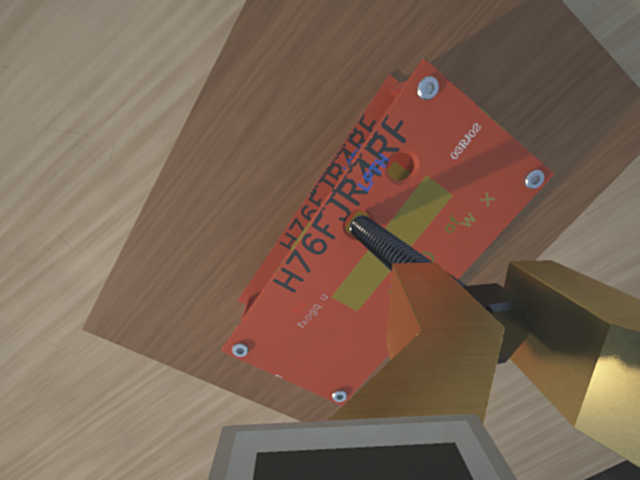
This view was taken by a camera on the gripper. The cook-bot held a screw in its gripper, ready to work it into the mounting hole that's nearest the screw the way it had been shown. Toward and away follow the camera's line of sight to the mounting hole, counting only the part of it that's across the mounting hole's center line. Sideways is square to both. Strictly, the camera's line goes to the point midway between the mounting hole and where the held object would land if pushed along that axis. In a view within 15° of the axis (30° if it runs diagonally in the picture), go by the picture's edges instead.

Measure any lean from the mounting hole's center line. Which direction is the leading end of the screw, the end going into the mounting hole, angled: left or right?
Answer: left

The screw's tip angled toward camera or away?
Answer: toward
